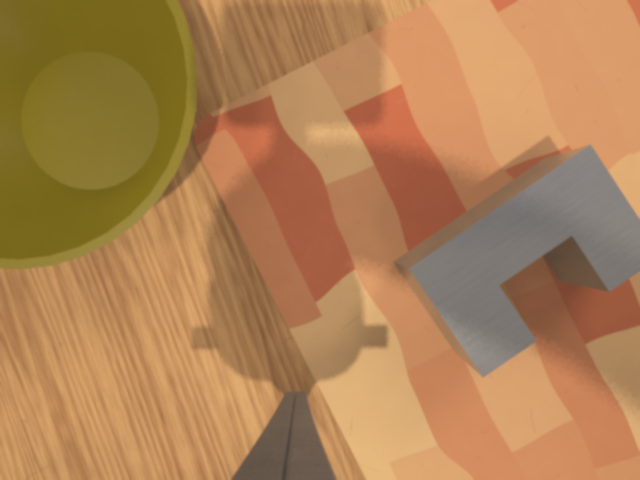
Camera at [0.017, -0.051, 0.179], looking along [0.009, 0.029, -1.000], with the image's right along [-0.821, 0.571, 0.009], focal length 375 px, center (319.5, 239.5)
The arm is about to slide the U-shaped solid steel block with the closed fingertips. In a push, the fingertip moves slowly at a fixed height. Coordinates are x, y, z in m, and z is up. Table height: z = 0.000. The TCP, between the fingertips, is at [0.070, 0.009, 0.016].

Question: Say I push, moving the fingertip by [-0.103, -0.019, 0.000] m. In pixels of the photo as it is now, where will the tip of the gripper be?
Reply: [465, 239]

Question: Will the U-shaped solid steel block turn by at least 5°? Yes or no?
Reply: Yes
